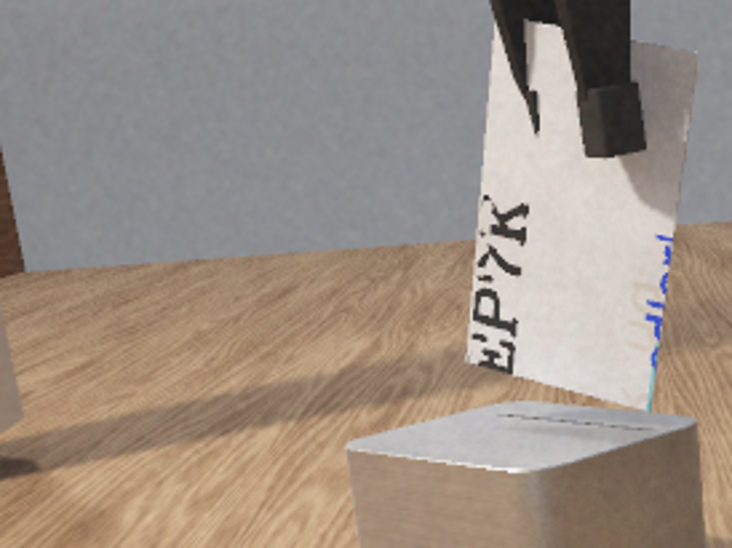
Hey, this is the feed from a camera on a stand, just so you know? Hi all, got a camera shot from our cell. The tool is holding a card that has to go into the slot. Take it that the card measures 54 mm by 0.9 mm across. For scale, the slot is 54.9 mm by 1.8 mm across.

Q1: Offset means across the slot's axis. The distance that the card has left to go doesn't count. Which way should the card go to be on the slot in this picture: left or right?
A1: right
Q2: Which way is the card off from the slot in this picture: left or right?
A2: left
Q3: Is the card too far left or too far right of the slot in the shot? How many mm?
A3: Left, 3.0 mm
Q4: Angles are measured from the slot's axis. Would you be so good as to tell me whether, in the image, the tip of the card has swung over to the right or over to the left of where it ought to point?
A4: It has swung 11° over to the left.
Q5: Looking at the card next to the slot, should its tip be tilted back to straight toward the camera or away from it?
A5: Its tip should be tilted back toward the camera.
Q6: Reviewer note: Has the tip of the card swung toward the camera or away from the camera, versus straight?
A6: The tip has swung 6° away from the camera.
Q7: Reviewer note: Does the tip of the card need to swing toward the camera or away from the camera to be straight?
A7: The tip needs to swing 6° toward the camera.
